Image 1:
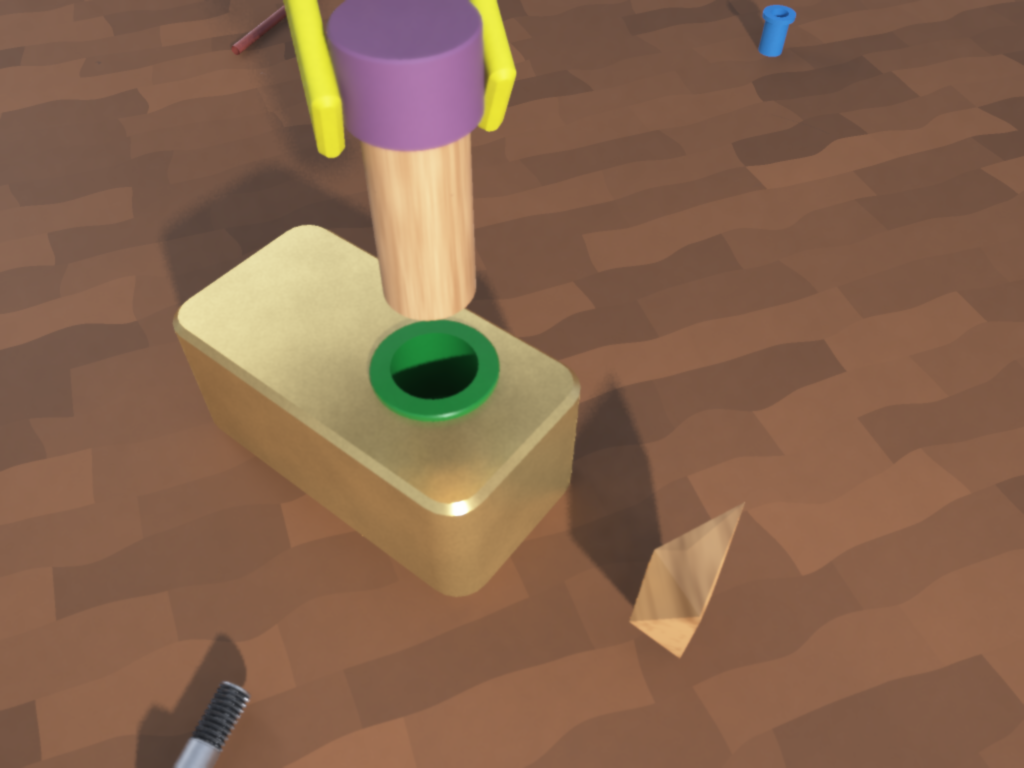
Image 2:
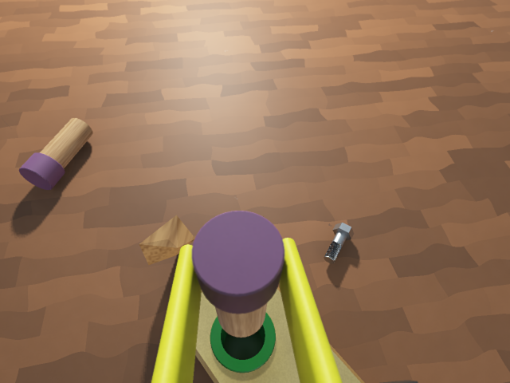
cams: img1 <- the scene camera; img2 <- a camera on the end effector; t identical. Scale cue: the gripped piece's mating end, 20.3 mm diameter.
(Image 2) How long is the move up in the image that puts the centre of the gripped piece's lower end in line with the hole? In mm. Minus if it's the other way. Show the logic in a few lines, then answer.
Bottom at [241, 311], hole at [242, 335]
Gap along the axis ≈ 29.4 mm
Pushed straight in, it lands at [242, 328]
Its miss has a component of 6.5 px up in the image
Scale that way ≈ 2.15 px/mm
Offset = 6.5 / 2.15 = 3.0 mm
Answer: -3.0
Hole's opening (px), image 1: [434, 365]
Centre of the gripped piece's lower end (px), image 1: [429, 286]
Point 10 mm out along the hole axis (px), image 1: [431, 337]
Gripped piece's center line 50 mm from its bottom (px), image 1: [410, 77]
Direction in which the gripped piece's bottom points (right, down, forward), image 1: [-0.01, 0.64, 0.77]
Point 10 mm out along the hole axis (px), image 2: [242, 330]
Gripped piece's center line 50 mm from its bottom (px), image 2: [239, 264]
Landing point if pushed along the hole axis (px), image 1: [437, 374]
